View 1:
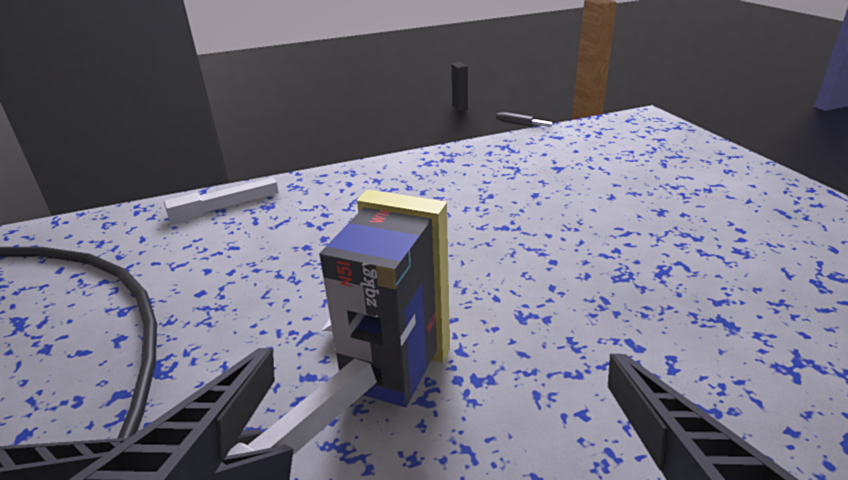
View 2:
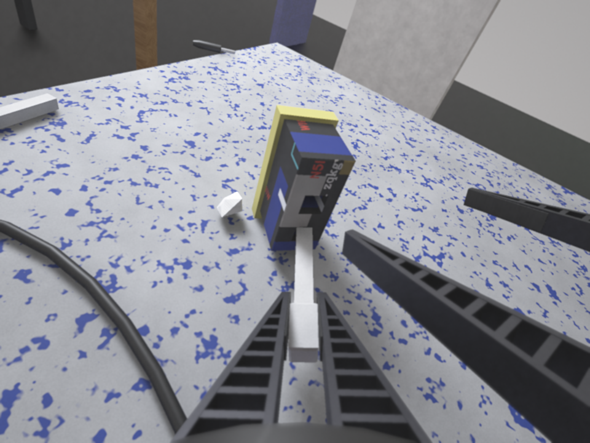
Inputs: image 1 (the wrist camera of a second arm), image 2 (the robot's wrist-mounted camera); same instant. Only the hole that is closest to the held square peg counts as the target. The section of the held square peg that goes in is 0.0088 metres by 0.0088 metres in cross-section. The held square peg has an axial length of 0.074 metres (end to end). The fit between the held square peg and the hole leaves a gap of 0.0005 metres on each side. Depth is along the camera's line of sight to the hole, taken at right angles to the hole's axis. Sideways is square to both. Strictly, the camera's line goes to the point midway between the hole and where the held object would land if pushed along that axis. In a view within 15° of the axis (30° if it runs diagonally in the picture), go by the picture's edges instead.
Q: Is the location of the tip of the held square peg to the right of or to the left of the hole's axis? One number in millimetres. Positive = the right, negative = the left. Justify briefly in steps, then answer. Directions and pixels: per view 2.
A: Tip at [304, 233], hole at [301, 235]
Gap along the axis ≈ 3.0 mm
Pushed straight in, it lands at [303, 229]
Its miss has a component of 3.8 px to the right
Scale that way ≈ 1.7 px/mm
Offset = 3.8 / 1.7 = 2.2 mm
Final answer: 2.2

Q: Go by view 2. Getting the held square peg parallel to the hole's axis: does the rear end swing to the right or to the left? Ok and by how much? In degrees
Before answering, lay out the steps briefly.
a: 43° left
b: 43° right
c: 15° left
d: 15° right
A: Tip at [304, 233]
50 mm back along its center line: [303, 307]
If it were straight, that would be at [333, 309]
The difference has a component of 26.8 px to the left
At about 2.1 px/mm, that's 26.8 / 2.1 = 12.8 mm
Its rear end leans asin(12.8 / 50) = 15° that way, so its tip points to the right
Final answer: d

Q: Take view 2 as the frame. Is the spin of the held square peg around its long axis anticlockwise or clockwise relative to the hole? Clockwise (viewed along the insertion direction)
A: anticlockwise

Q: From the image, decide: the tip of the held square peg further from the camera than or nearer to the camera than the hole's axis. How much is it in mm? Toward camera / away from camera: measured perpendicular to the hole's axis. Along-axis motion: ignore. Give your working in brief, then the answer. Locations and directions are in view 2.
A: View 2: tip at [304, 233], hole at [301, 235]
View 1: tip at [365, 370], hole at [370, 374]
Let g be the gap along the axis, d the offset away from view 2's camera, and s the offset to the right in view 2
s ≈ 2.2 mm
In view 2 it looks -0.6 mm out along the axis: 0.79 g + 0.62 d = -0.6
In view 1 it looks -2.7 mm across the axis (right is positive): 0.83 d + 0.55 s = -2.7
Solving: g = 2.9 mm, d = -4.7 mm
Final answer: 4.7 mm nearer

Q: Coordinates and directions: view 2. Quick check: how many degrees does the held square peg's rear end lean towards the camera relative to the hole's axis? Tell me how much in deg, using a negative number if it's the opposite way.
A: 9

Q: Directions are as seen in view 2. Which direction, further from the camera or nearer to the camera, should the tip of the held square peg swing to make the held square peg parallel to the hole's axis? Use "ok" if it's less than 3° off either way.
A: nearer

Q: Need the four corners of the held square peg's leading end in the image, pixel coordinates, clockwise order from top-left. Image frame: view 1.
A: [354, 358], [370, 363], [376, 382], [361, 376]

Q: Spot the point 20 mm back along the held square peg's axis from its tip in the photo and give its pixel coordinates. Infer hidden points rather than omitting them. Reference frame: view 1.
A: [327, 402]

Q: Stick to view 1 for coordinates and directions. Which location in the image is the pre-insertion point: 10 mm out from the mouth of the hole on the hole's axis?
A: [359, 393]

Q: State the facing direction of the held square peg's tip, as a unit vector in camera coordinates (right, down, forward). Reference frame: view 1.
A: [0.63, -0.43, 0.65]

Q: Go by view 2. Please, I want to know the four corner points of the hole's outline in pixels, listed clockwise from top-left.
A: [295, 229], [311, 229], [306, 240], [291, 241]

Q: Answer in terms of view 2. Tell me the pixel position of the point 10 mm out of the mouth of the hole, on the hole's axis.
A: [305, 248]

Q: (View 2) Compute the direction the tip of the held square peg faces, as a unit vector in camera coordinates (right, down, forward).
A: [0.03, -0.68, 0.73]

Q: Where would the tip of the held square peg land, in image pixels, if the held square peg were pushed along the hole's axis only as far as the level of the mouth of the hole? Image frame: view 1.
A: [368, 365]

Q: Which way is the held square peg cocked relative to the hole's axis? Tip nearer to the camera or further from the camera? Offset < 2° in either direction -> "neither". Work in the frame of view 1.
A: nearer

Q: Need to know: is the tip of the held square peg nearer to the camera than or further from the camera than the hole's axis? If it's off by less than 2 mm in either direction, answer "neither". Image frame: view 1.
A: nearer

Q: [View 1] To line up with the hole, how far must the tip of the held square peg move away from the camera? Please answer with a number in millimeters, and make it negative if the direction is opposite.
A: 4.4
